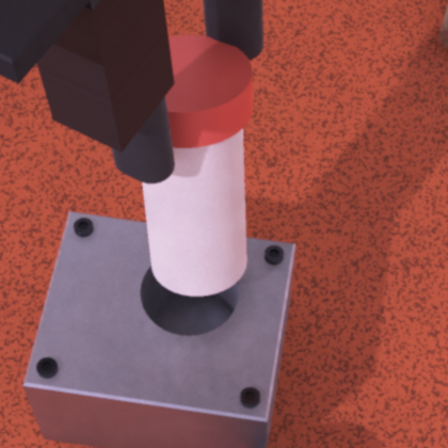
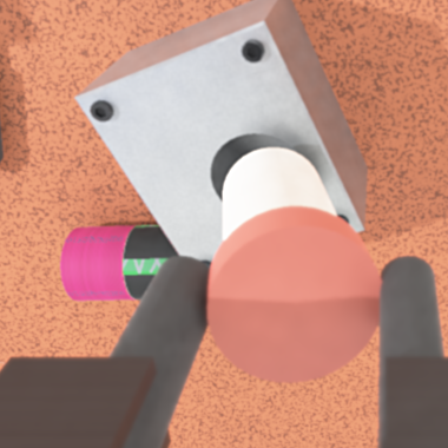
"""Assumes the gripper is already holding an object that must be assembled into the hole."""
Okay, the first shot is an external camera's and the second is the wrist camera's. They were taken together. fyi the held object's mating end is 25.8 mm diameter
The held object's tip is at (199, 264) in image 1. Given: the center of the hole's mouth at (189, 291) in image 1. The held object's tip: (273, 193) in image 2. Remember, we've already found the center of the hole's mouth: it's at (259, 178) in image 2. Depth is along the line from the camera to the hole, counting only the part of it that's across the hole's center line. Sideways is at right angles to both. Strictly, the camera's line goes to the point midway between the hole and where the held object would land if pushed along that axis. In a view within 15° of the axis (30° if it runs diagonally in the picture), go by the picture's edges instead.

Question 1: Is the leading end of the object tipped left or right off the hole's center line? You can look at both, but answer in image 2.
left

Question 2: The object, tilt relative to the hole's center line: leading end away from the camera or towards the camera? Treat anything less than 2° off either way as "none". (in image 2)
away

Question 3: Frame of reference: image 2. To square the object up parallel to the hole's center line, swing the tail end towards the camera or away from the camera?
away
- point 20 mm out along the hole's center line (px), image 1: (187, 255)
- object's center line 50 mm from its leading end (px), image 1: (188, 115)
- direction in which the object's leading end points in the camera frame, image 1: [-0.01, 0.69, 0.72]
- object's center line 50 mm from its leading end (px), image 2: (291, 276)
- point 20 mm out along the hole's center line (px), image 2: (246, 216)
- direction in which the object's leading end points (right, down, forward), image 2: [-0.23, -0.32, 0.92]
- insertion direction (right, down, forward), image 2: [0.00, -0.50, 0.87]
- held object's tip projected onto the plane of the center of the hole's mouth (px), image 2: (277, 179)
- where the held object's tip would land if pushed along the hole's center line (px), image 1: (200, 278)
